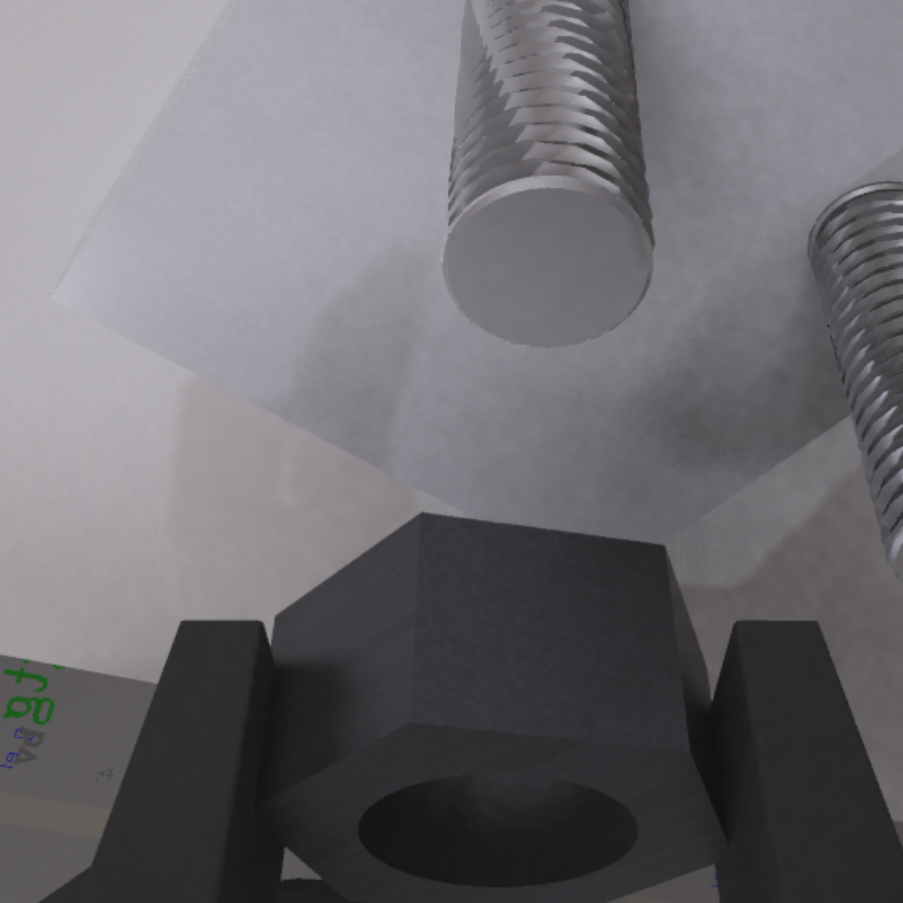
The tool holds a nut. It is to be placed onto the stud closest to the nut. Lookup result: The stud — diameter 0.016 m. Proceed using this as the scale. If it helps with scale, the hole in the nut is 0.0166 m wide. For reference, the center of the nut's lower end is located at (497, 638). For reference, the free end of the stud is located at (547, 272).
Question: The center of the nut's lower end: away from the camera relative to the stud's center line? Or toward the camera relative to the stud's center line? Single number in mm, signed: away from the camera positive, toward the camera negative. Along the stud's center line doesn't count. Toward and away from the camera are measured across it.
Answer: +12.7
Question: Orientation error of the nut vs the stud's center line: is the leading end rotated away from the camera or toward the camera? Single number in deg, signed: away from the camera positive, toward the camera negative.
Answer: -2.4
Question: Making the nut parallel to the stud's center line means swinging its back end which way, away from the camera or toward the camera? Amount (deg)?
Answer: Toward, 2.4°
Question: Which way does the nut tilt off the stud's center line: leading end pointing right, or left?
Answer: Left
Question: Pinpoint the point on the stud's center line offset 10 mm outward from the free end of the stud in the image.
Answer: (547, 365)
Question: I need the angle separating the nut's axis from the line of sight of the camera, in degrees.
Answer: 58.3°
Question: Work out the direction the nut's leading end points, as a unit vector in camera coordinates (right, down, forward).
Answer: [0.01, -0.76, 0.65]
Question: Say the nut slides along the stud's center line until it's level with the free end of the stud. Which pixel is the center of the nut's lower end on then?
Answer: (504, 397)
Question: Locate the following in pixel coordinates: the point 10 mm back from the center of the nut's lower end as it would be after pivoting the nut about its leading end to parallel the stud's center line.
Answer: (492, 775)
